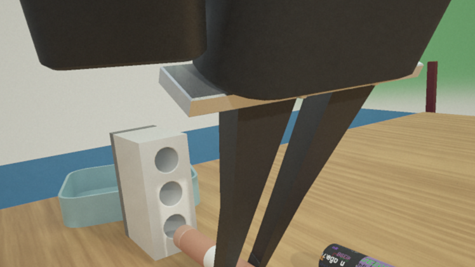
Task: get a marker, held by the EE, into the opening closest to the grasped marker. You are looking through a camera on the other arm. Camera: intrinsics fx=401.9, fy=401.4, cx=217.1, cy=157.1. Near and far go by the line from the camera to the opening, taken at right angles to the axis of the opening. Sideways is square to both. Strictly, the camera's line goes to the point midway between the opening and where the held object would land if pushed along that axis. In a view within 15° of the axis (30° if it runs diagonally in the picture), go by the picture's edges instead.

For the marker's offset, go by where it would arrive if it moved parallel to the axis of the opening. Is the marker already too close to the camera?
No
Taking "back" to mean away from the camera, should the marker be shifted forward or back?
forward
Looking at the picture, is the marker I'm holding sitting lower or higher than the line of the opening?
lower
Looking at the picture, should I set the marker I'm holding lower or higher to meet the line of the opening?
higher
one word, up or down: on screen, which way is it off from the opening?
down
